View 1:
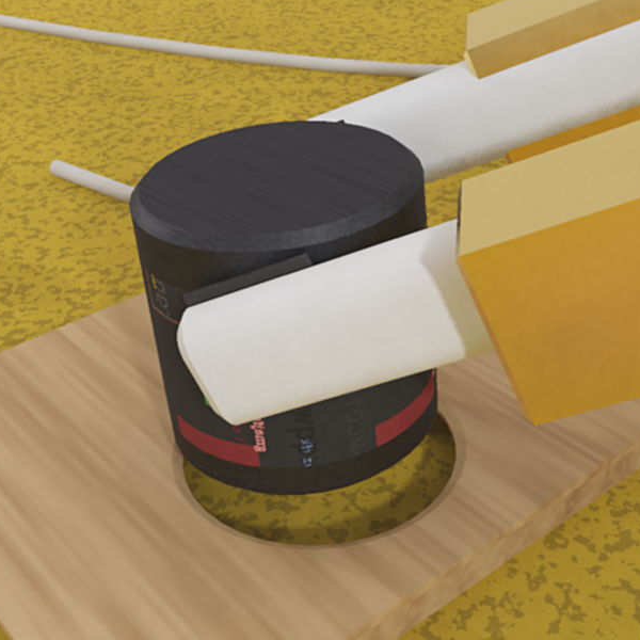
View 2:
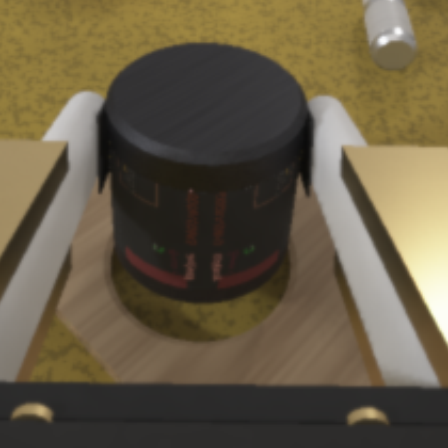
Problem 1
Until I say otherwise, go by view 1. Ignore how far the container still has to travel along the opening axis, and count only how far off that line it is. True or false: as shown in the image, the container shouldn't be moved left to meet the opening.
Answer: True
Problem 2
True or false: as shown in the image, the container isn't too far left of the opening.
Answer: False
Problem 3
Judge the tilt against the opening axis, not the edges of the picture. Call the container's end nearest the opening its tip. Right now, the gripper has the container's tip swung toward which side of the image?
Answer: Right
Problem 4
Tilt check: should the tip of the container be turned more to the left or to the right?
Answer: left
